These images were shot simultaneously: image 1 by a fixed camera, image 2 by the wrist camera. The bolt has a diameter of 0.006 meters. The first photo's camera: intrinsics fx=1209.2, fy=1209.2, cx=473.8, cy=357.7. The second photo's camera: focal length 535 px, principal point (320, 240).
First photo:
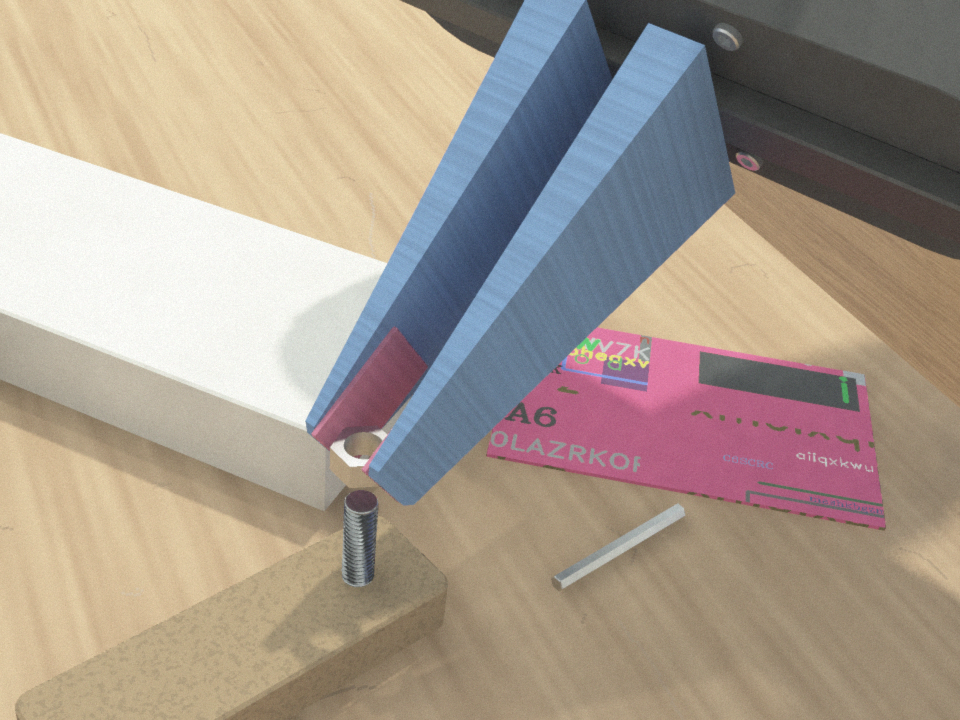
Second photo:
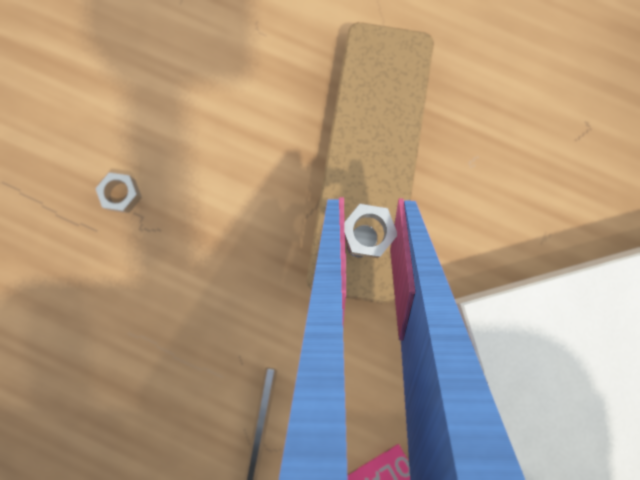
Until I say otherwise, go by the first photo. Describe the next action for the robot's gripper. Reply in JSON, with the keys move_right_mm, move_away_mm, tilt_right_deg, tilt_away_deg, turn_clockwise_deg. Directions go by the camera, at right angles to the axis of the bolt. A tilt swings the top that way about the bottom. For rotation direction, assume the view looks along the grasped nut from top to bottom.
{"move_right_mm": 0.0, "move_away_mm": 0.0, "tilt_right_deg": 0, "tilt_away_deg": 0, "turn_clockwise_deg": 0}
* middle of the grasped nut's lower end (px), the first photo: (363, 468)
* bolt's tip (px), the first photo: (361, 501)
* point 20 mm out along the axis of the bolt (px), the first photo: (365, 411)
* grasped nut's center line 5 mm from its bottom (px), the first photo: (363, 446)
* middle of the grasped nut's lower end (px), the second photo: (367, 233)
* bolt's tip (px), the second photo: (364, 237)
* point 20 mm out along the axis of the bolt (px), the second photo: (373, 225)
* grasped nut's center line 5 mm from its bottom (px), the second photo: (370, 230)
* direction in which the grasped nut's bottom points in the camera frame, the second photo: [0.00, 0.11, 0.99]
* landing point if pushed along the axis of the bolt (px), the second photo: (364, 237)
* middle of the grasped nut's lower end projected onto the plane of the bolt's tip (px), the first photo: (361, 501)
